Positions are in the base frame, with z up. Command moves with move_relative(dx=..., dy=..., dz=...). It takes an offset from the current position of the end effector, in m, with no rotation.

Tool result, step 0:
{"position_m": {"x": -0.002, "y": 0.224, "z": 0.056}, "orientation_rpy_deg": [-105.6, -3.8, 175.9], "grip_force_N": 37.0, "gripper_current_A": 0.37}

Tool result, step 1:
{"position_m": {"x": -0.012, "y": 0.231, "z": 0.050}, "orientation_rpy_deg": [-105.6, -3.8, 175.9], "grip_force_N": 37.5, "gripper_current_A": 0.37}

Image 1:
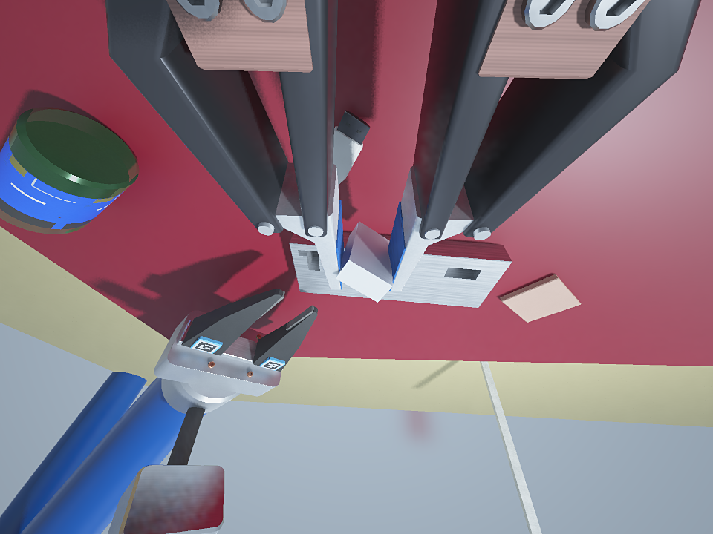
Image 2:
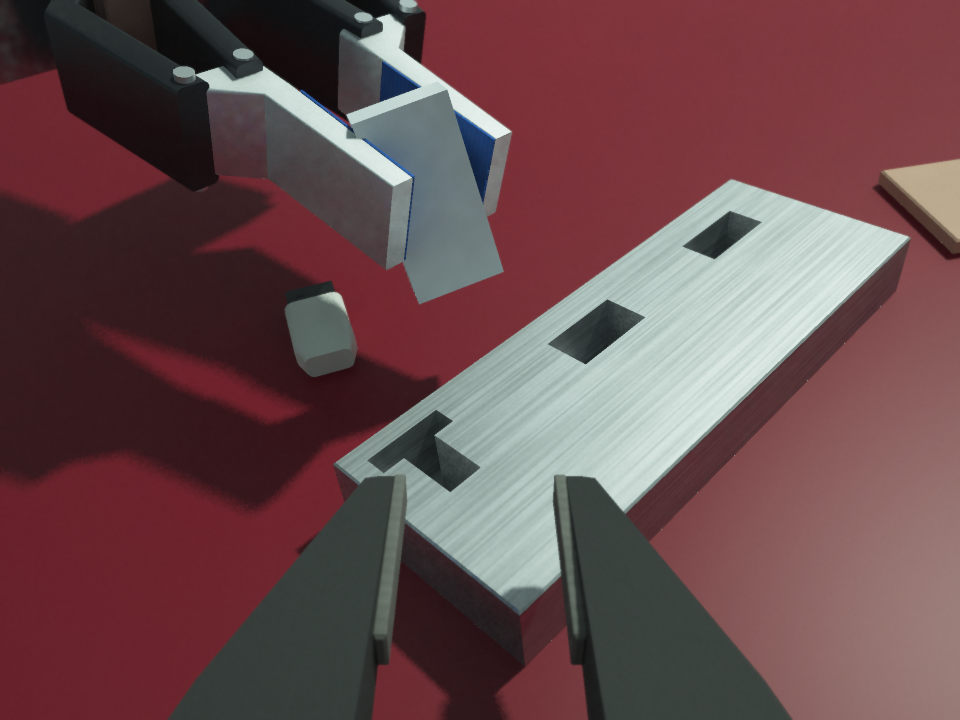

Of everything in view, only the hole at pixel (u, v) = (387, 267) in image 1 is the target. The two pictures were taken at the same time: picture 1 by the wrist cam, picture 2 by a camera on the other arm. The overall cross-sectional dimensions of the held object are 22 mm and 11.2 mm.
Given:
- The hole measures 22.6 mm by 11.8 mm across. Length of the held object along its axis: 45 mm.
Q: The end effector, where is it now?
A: {"x": -0.012, "y": 0.231, "z": 0.050}
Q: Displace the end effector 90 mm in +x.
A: move_relative(dx=0.090, dy=0.000, dz=0.000)
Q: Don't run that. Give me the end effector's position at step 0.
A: {"x": -0.002, "y": 0.224, "z": 0.056}
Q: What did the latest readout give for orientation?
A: [-105.6, -3.8, 175.9]
